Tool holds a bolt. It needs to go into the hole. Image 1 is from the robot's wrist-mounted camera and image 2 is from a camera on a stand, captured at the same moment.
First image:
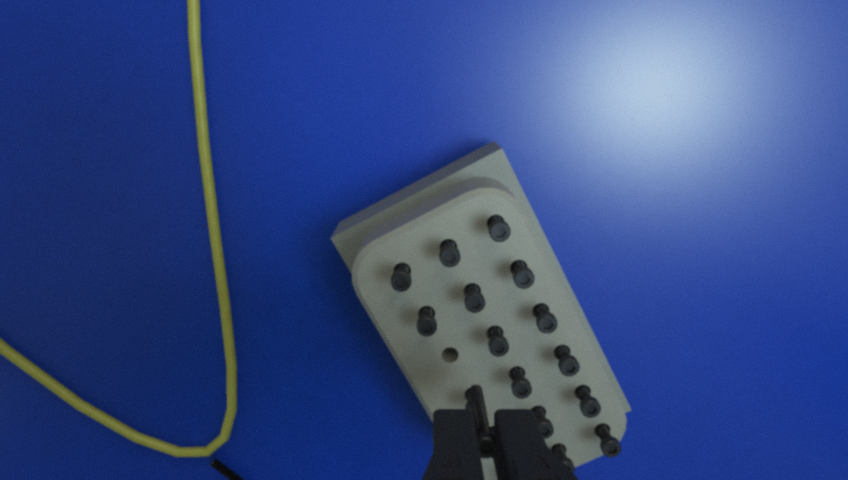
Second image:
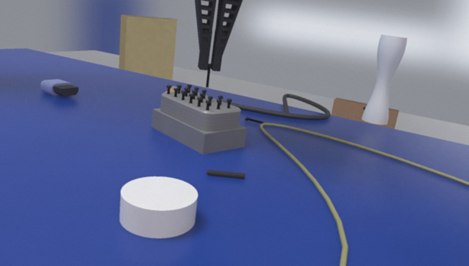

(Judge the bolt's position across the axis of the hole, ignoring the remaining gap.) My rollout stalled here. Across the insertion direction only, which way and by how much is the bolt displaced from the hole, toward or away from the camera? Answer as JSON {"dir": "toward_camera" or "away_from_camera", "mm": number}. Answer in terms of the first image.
{"dir": "away_from_camera", "mm": 3.0}

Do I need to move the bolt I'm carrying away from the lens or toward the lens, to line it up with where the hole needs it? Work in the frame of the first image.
I need to move it toward the lens.

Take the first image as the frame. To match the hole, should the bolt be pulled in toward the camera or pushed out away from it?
Pulled in

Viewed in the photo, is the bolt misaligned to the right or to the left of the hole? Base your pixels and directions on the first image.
Right

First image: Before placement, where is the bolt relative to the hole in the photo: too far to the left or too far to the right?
It's too far to the right.

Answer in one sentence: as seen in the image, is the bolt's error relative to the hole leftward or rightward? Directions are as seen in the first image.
Its error is rightward.
